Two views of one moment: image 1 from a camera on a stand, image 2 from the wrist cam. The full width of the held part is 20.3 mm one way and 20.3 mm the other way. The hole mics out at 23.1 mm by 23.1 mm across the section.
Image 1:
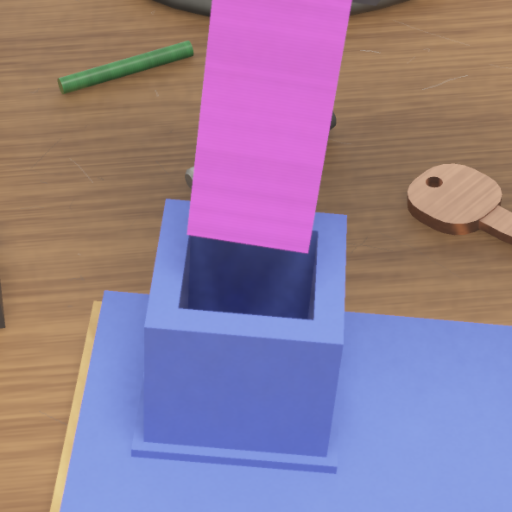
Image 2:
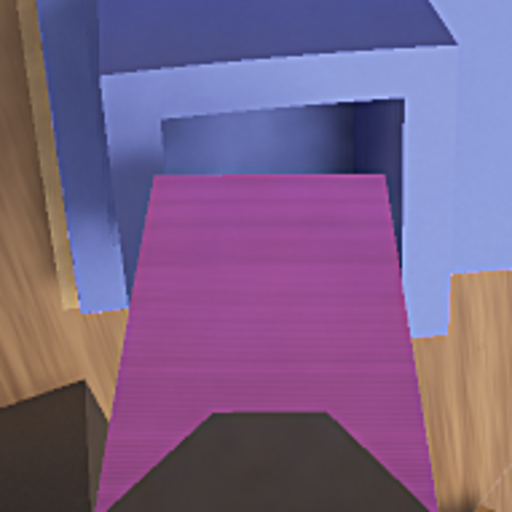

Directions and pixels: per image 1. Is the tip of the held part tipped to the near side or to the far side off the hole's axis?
near side
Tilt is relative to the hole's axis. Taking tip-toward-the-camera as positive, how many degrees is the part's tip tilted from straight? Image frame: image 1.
7 degrees
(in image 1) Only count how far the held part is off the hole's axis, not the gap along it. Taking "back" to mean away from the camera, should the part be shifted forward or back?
forward
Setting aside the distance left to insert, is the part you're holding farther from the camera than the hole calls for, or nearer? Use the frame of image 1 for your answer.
Farther
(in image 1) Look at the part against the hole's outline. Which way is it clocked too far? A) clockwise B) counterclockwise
A
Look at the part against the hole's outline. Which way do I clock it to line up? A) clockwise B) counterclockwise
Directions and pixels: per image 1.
B
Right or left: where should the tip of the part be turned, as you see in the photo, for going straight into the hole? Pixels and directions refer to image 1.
right
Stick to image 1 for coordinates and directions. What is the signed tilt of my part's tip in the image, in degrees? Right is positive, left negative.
-3°
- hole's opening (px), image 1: (250, 268)
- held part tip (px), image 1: (253, 210)
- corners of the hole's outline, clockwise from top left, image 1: (191, 219), (318, 230), (313, 320), (178, 308)
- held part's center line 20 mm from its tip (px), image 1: (267, 108)
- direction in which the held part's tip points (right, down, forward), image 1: [-0.14, 0.78, 0.61]
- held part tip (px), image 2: (269, 274)
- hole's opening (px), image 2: (287, 212)
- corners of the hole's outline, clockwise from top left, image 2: (160, 119), (404, 97), (401, 298), (180, 322)
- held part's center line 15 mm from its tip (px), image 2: (269, 362)
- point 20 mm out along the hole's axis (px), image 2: (318, 324)
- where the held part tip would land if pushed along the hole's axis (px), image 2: (256, 218)
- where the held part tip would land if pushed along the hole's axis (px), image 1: (249, 256)
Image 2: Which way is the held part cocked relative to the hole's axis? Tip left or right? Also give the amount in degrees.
6° right
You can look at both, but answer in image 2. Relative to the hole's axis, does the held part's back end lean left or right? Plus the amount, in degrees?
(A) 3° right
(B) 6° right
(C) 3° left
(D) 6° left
D
